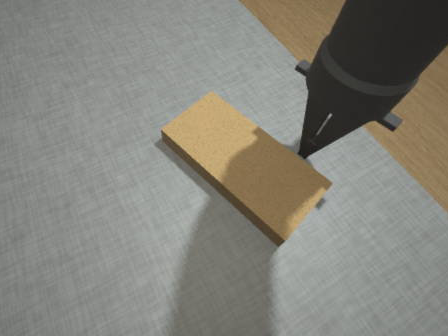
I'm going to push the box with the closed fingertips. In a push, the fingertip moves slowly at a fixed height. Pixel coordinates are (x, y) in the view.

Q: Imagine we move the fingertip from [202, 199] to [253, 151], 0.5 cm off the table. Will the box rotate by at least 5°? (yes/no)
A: no
